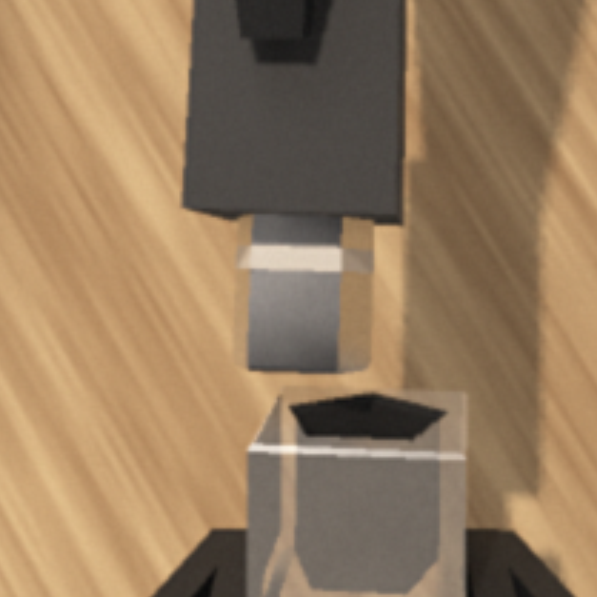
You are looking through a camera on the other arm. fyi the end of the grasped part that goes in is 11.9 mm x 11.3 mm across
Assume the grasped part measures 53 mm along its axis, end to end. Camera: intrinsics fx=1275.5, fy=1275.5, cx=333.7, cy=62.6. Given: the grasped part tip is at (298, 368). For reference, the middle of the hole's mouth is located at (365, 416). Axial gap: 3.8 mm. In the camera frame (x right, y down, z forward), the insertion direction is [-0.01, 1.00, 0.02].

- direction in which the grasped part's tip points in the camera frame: [-0.03, 0.99, -0.16]
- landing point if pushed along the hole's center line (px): (298, 414)
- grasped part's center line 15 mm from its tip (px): (304, 188)
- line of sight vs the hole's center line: 73°
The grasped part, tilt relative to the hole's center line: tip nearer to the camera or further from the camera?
nearer
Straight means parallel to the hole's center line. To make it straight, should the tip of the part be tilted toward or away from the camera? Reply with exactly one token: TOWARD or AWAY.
AWAY
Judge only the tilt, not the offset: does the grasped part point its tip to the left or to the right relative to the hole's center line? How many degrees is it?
1° left
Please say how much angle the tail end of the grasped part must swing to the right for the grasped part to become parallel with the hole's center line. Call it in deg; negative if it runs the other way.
-1
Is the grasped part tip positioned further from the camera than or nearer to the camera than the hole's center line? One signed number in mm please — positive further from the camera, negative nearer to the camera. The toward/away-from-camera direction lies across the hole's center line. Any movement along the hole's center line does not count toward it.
0.5
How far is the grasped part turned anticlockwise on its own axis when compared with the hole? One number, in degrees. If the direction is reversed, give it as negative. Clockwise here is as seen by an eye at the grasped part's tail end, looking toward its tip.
1
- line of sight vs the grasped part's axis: 86°
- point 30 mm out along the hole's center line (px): (367, 55)
